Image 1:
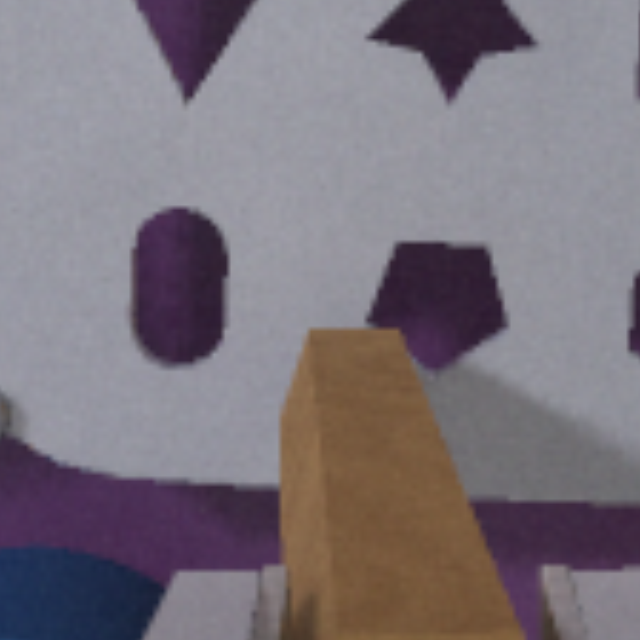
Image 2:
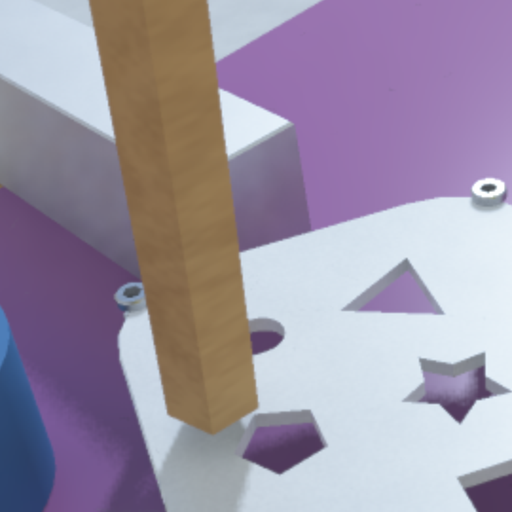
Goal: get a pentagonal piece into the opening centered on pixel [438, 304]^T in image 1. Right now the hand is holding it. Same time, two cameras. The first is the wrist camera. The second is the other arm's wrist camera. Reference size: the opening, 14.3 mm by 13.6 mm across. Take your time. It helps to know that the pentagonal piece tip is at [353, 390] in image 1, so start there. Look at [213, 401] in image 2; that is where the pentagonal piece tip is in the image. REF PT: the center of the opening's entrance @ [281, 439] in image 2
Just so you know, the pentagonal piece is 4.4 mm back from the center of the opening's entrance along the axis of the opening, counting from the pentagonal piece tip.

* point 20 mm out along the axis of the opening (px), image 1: [446, 347]
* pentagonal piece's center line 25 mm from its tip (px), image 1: [364, 443]
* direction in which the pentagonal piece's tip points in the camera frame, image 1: [-0.05, 0.08, 1.00]
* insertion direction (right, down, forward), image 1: [0.00, 0.03, 1.00]
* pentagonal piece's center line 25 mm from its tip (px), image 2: [193, 272]
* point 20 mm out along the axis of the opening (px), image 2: [260, 337]
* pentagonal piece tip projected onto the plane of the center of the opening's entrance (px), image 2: [218, 422]
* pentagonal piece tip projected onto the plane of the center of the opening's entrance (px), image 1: [354, 379]
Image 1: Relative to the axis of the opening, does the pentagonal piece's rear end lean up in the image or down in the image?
up
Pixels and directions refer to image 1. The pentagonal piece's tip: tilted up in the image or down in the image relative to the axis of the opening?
down
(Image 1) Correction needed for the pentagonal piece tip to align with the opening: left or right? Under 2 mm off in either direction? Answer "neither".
right
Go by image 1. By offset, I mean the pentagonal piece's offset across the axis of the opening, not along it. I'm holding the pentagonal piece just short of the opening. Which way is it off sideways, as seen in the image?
Left.
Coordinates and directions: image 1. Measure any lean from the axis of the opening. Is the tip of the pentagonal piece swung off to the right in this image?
No.
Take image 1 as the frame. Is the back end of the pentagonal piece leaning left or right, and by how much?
Right, 3°
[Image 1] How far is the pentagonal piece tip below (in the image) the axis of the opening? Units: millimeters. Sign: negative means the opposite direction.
7.5
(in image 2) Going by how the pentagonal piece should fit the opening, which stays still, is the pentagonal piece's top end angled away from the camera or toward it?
The top end is angled 2 degrees toward the camera.
